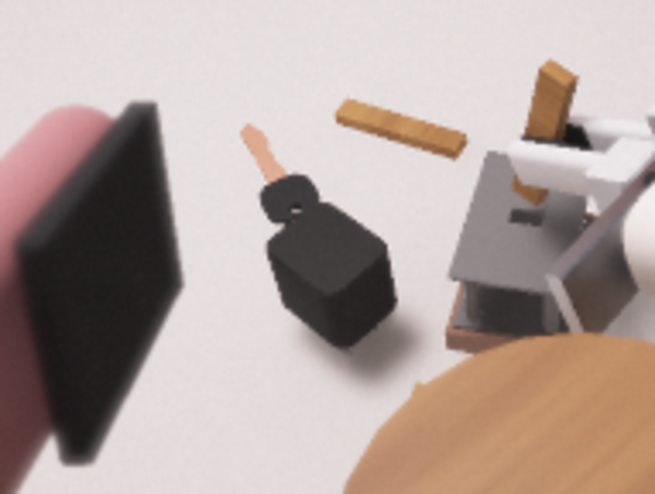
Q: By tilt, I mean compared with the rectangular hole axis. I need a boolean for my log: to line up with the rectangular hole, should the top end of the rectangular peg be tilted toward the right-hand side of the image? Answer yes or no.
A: no
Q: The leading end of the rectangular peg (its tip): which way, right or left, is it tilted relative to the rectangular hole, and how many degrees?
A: Left, 10°
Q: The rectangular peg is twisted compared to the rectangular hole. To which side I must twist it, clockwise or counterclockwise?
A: Counterclockwise
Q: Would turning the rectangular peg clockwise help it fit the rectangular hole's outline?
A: No.
